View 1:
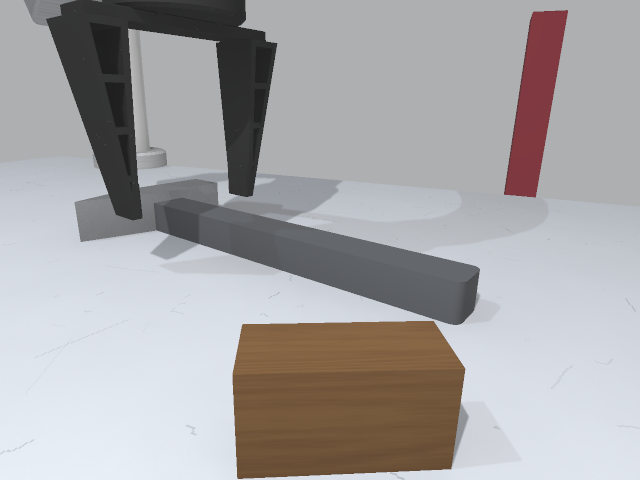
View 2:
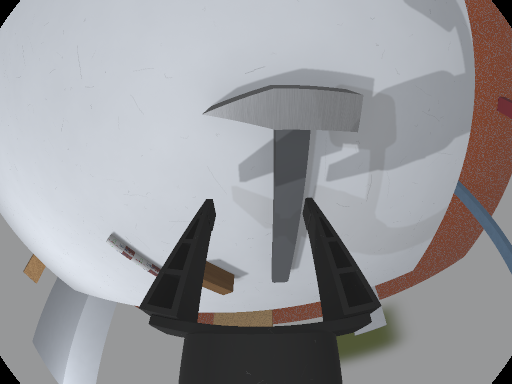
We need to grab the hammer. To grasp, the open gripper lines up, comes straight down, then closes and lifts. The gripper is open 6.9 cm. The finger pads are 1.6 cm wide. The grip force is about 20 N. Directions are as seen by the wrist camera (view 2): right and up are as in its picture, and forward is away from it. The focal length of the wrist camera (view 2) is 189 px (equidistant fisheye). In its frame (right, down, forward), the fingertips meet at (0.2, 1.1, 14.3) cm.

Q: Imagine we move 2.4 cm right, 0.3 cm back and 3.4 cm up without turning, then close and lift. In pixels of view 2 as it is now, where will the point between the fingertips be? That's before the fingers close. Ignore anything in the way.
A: (291, 162)

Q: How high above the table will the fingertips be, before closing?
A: 1.1 cm

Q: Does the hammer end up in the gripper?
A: Yes
